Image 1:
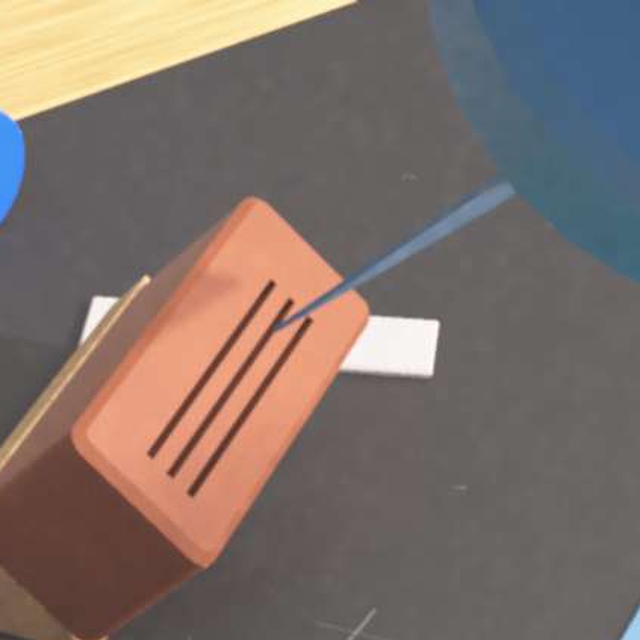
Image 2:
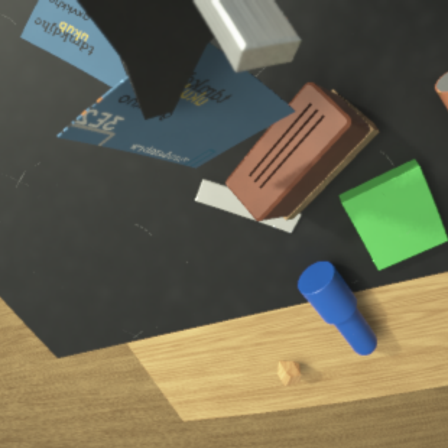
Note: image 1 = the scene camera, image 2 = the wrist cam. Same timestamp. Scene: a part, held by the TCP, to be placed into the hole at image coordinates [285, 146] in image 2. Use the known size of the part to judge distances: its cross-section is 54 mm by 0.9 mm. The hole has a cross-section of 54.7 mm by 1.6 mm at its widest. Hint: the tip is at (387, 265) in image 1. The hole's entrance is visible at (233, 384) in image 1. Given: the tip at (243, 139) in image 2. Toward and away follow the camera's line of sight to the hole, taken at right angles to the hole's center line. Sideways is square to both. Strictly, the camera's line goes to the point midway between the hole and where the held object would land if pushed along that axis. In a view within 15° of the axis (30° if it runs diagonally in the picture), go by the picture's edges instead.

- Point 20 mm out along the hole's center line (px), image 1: (303, 329)
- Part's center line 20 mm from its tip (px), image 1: (458, 217)
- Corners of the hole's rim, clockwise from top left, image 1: (287, 298), (293, 304), (174, 477), (167, 470)
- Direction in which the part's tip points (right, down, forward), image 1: [-0.48, 0.29, 0.83]
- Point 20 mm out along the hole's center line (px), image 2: (266, 144)
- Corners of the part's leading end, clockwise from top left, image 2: (197, 165), (292, 111), (293, 113), (198, 166)
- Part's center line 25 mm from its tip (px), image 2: (217, 127)
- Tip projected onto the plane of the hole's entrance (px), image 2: (287, 145)
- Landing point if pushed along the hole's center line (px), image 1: (228, 388)
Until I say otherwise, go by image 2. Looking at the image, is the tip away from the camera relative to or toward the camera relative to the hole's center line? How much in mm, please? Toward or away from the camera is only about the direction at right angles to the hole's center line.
1.2 mm toward
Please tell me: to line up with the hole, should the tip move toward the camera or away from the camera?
Away
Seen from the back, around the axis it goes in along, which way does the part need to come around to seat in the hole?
Counterclockwise
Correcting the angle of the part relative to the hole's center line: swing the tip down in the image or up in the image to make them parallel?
Up
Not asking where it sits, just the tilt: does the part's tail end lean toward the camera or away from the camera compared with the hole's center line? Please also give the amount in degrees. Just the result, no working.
7 degrees toward
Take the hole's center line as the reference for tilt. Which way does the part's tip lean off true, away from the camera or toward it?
Away
